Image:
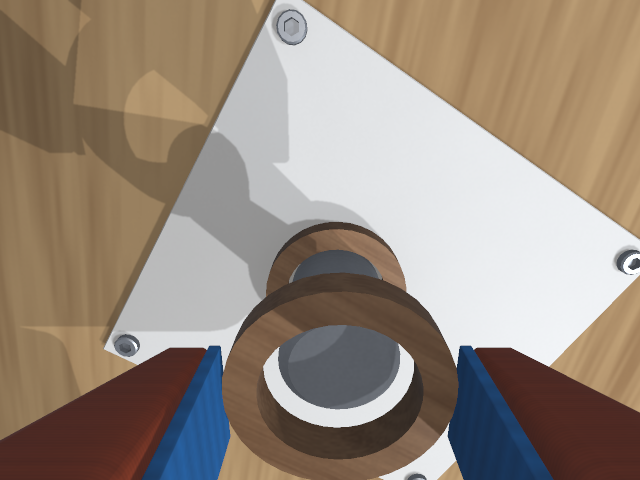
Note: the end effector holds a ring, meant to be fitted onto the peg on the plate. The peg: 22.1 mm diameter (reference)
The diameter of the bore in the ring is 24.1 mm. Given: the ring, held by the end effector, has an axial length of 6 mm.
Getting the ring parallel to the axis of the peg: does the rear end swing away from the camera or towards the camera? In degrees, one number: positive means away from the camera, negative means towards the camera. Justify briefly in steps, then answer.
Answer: If it were straight, the ring would be seen about 38° from end-on
It's seen about 38° from end-on
Its rear end leans 38 - 38 = 0°
=> 0

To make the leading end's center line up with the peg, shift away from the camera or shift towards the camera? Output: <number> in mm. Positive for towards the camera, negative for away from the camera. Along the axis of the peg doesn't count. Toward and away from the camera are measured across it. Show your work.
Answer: Leading end at (338, 369), peg at (339, 368)
Gap along the axis ≈ 5.0 mm
Pushed straight on, it lands at (337, 350)
Its miss has a component of 18.2 px towards the camera
Scale that way ≈ 4.8 px/mm
Offset = 18.2 / 4.8 = 3.8 mm
=> -3.8
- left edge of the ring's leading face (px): (233, 373)
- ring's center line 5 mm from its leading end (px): (339, 391)
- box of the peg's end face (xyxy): [288, 323, 390, 408]
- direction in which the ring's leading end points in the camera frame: [0.00, -0.34, 0.94]
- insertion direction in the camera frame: [0.00, -0.34, 0.94]
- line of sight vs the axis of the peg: 38°
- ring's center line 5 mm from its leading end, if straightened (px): (339, 391)
